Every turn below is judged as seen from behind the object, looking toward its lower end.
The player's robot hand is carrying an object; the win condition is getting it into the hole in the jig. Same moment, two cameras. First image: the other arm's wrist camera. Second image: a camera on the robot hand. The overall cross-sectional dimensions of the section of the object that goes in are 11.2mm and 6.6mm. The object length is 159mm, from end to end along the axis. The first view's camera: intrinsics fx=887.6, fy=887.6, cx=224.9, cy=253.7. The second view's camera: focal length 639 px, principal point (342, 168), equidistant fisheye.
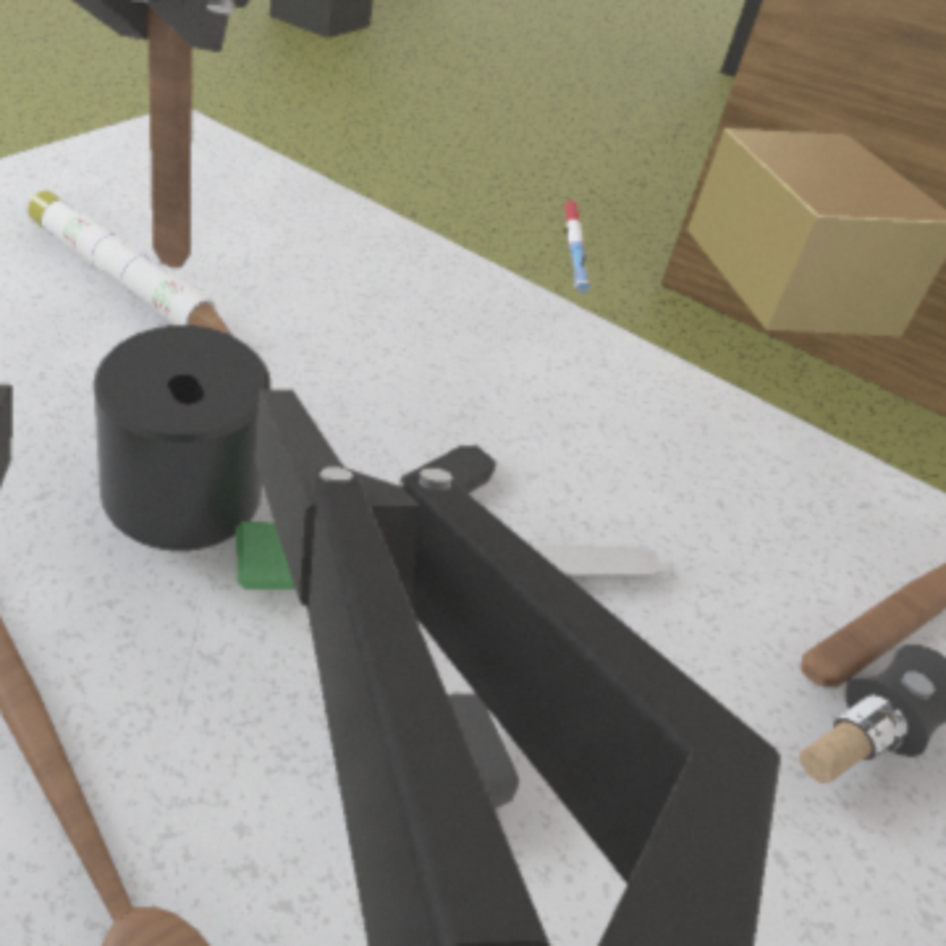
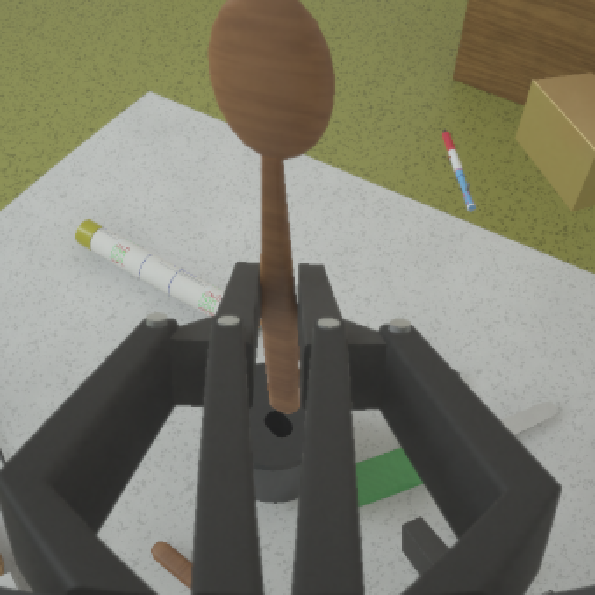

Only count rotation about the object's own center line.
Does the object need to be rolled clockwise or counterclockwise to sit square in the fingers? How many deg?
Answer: counterclockwise, 19.8 degrees
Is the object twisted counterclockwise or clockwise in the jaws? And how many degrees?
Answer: clockwise, 19.8 degrees
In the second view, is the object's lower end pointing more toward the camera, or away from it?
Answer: away
